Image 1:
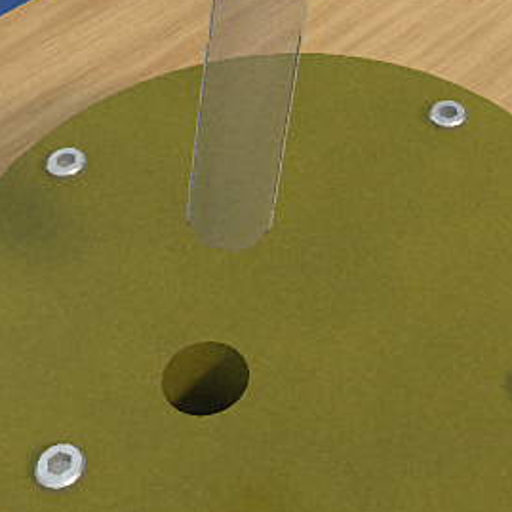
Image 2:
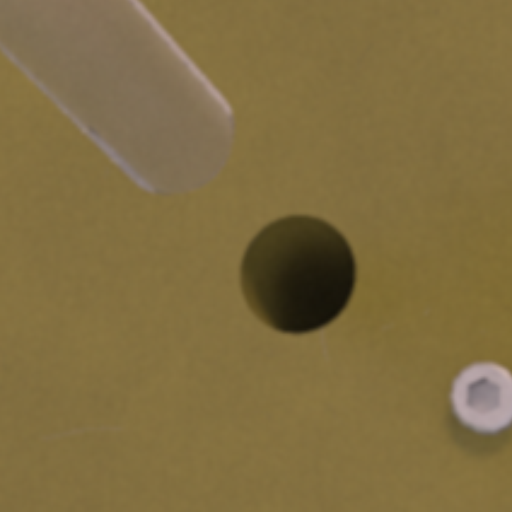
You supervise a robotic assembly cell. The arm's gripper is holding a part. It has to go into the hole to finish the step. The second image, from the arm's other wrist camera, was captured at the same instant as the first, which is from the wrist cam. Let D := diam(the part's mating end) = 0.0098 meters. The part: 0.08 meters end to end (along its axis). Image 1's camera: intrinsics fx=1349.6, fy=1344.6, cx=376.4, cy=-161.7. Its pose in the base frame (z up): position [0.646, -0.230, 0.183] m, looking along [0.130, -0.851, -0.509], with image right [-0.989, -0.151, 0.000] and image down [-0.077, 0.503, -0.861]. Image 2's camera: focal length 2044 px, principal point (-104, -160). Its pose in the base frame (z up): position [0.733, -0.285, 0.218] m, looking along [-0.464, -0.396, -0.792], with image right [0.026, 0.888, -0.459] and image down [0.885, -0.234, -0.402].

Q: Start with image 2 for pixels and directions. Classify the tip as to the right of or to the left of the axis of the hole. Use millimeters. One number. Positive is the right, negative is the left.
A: -0.7
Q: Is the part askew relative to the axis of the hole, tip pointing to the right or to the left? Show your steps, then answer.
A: Tip at (181, 142)
20 mm back along its center line: (74, 28)
If it were straight, that would be at (85, 64)
The difference has a component of 11.2 px to the left
At about 12.88 px/mm, that's 11.2 / 12.88 = 0.9 mm
Its back end leans asin(0.9 / 20) = 3° that way, so its tip points to the right
Answer: Right
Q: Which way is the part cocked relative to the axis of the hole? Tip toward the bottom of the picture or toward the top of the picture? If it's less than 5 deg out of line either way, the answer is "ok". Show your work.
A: Tip at (181, 142)
20 mm back along its center line: (74, 28)
If it were straight, that would be at (85, 64)
The difference has a component of 38.8 px toward the top of the picture
At about 12.86 px/mm, that's 38.8 / 12.86 = 3.0 mm
Its back end leans asin(3.0 / 20) = 9° that way, so its tip points toward the bottom of the picture
Answer: Down
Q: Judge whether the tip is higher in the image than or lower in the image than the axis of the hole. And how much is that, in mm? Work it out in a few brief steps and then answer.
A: Tip at (181, 142), hole at (297, 273)
Gap along the axis ≈ 27.1 mm
Pushed straight in, it lands at (285, 227)
Its miss has a component of 47.4 px toward the top of the picture
Scale that way ≈ 10.94 px/mm
Offset = 47.4 / 10.94 = 4.3 mm
Answer: 4.3 mm higher
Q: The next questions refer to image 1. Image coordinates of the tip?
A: (228, 221)
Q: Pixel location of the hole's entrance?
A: (205, 377)
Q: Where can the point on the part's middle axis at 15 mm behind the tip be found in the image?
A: (242, 121)
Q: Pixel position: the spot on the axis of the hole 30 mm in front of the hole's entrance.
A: (187, 202)
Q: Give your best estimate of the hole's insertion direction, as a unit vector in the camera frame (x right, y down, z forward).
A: [0.00, 0.86, 0.51]
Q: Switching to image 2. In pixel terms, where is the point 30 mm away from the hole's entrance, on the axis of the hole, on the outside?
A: (180, 183)
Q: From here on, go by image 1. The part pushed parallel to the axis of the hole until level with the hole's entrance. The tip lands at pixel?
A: (240, 378)
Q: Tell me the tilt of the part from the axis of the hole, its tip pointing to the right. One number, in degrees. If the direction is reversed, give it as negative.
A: -9
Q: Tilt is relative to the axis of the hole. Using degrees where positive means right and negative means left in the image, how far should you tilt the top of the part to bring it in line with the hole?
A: -9°
